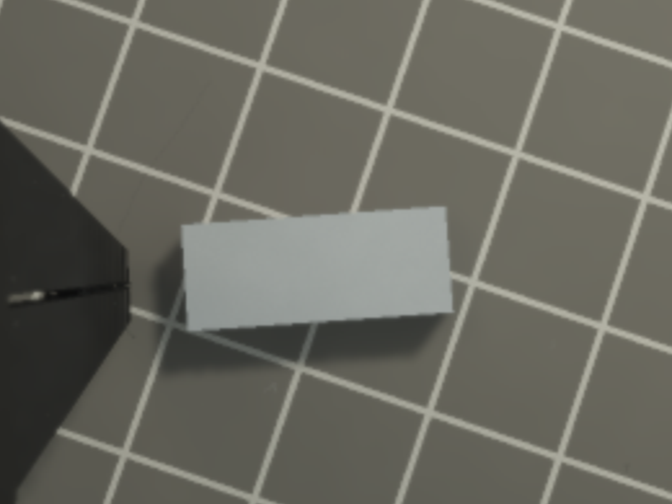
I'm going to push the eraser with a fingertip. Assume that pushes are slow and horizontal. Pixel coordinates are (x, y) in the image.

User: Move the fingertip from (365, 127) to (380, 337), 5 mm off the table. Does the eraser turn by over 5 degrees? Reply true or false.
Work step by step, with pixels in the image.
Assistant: In the image, it goes mostly down.
The center of mass is at (319, 268).
The push's line passes right of the center of mass.
Pushing down, right of the center of mass, turns it clockwise.
Answer: true
